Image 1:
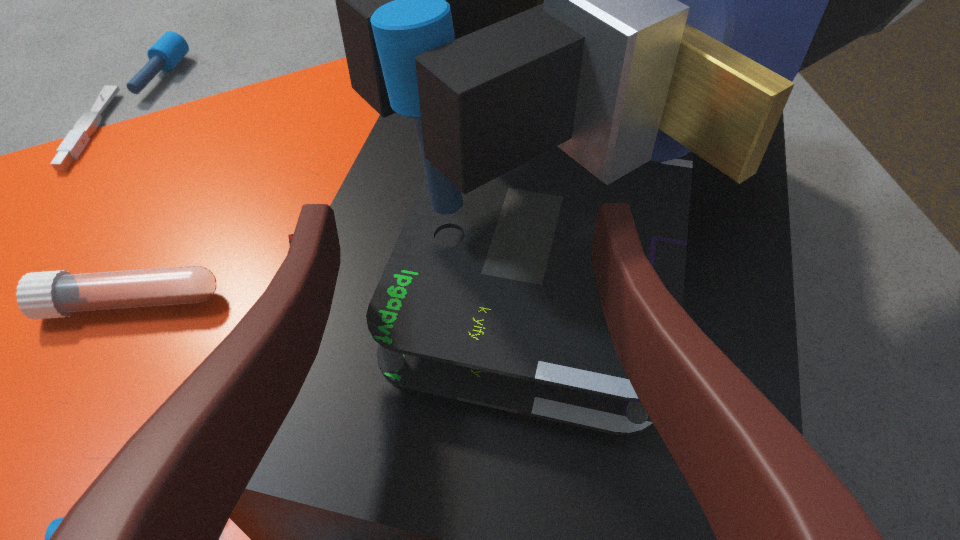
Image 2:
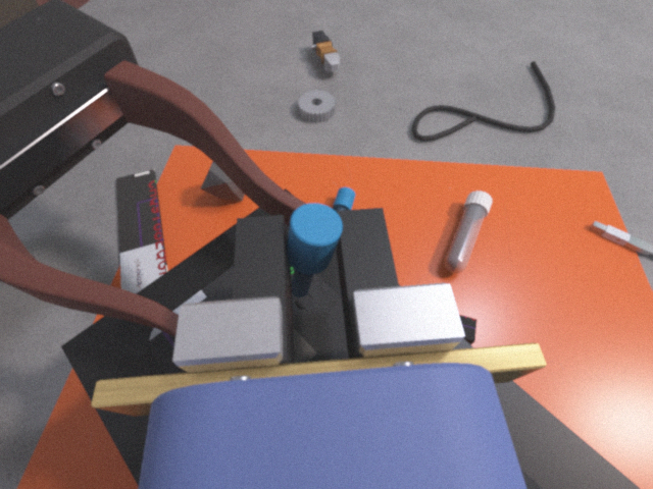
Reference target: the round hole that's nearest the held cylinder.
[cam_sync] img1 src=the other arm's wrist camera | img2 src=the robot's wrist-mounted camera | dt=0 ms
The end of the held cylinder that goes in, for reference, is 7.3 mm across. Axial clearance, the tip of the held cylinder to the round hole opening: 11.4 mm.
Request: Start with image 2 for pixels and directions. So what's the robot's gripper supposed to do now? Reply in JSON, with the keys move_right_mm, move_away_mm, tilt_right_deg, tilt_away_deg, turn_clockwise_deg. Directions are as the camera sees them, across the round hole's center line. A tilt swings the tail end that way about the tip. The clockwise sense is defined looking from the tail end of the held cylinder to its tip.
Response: {"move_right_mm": 1.0, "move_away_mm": -0.4, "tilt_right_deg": -10, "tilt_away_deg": 1, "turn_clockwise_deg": 0}
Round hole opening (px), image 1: [449, 235]
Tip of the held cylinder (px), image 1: [447, 205]
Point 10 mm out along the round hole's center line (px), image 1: [446, 207]
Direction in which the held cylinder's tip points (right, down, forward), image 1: [0.12, 0.73, 0.67]
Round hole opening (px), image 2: [303, 301]
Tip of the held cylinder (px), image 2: [299, 289]
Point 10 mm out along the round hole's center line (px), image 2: [302, 291]
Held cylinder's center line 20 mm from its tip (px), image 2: [305, 265]
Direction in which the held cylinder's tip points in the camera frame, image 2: [-0.17, 0.53, 0.83]
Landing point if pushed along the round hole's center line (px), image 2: [301, 300]
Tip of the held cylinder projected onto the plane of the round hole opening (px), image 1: [450, 237]
